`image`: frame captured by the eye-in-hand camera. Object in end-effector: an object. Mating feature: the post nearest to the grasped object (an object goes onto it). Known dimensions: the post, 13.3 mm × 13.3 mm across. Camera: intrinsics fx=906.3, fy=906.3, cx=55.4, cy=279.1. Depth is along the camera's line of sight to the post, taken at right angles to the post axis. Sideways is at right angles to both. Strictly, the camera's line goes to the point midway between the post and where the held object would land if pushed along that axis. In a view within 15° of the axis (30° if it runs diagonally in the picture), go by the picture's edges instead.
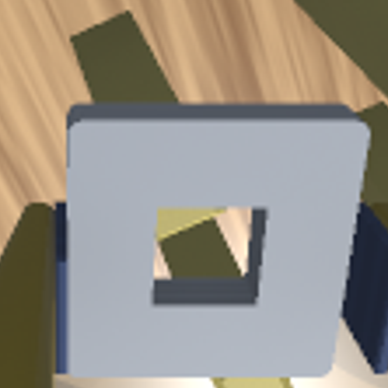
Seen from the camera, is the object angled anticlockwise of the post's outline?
No
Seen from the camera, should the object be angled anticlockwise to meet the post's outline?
Yes
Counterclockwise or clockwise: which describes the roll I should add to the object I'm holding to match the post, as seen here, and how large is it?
Counterclockwise, 24°.
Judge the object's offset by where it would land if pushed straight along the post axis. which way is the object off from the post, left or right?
right
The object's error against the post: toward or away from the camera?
Away
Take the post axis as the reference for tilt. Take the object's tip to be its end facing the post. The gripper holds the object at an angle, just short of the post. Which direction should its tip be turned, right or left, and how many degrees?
Left, 2 degrees
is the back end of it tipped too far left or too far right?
left
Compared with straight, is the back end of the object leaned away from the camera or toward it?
Toward the camera
